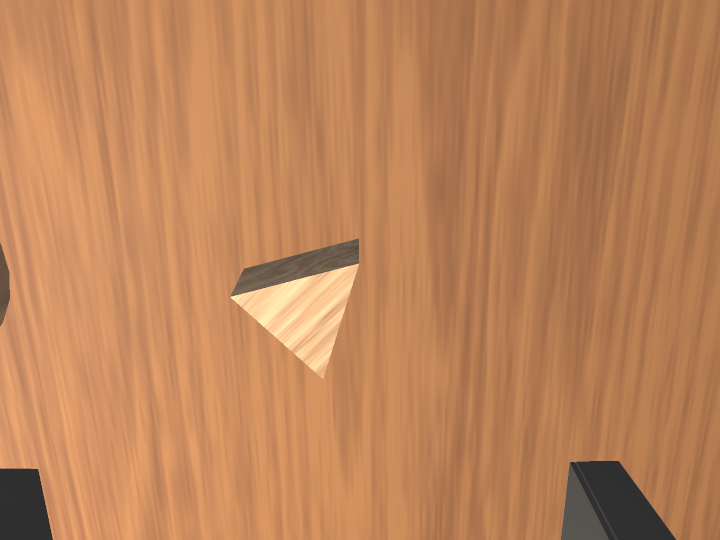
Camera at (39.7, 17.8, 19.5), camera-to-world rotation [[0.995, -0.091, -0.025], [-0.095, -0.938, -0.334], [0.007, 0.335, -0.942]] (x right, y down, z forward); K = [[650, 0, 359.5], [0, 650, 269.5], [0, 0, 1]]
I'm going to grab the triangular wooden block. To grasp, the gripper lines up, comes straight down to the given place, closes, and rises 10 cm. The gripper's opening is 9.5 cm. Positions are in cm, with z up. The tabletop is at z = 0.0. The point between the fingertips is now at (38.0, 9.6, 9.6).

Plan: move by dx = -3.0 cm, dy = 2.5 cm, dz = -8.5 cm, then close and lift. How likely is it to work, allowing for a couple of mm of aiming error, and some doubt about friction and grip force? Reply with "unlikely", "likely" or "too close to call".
too close to call

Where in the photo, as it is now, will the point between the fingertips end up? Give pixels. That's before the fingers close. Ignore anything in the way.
(214, 256)
